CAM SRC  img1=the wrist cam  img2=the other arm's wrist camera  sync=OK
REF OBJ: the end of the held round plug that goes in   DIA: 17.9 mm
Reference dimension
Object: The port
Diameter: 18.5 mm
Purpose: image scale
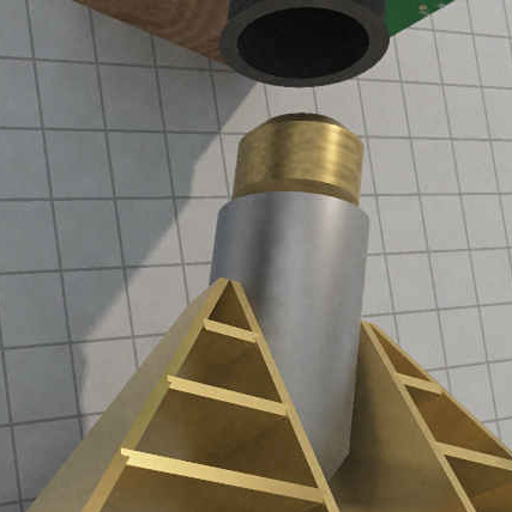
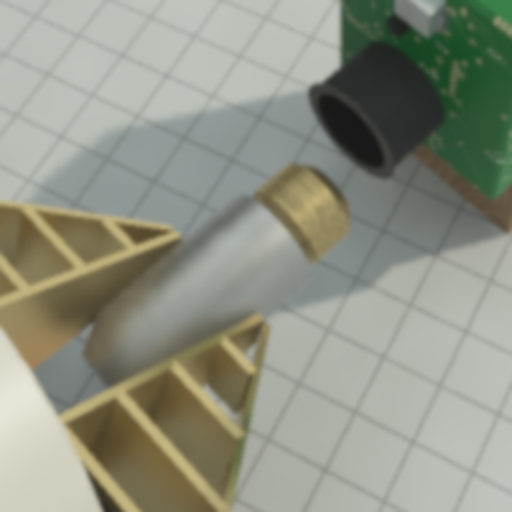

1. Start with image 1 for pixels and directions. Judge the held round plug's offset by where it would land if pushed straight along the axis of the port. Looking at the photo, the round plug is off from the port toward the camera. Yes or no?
No
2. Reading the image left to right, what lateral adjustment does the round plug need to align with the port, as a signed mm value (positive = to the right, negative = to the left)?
-1 mm
